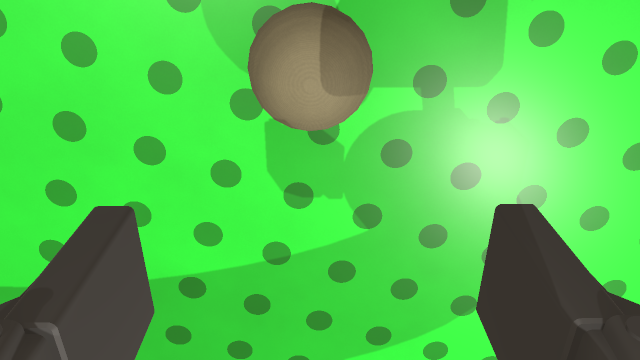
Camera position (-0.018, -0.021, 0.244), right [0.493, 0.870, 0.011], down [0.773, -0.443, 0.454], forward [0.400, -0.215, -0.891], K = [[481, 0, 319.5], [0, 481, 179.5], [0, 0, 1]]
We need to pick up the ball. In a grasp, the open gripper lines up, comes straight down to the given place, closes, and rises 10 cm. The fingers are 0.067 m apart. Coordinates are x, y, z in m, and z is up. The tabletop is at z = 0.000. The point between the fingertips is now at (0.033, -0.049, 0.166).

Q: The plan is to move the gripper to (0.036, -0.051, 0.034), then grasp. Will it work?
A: Yes

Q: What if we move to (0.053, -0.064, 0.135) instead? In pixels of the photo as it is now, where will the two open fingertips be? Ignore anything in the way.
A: (186, 268) and (424, 266)

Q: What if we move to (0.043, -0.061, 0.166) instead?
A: (130, 320) and (446, 317)

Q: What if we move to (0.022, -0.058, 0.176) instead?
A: (51, 273) and (434, 271)

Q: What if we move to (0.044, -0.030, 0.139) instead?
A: (272, 197) and (539, 195)

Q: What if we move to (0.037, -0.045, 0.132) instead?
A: (208, 190) and (462, 189)

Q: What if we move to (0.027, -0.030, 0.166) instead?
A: (205, 199) and (567, 197)

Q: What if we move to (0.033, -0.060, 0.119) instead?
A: (168, 177) and (398, 176)

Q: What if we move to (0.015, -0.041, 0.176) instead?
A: (99, 201) and (513, 198)
